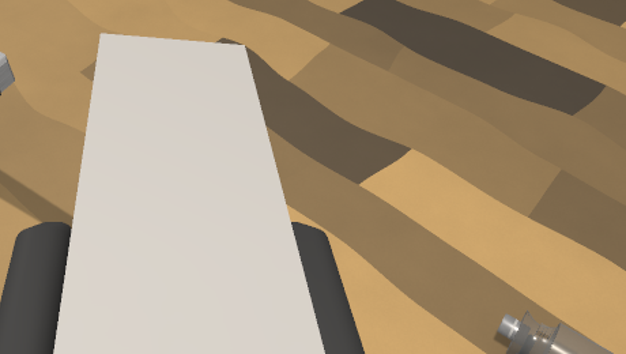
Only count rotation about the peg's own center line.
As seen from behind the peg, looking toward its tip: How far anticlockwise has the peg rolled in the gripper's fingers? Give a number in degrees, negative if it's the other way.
-5
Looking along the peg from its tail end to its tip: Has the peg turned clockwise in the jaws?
yes
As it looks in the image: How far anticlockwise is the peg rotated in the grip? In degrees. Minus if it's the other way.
-5
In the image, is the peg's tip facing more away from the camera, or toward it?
away
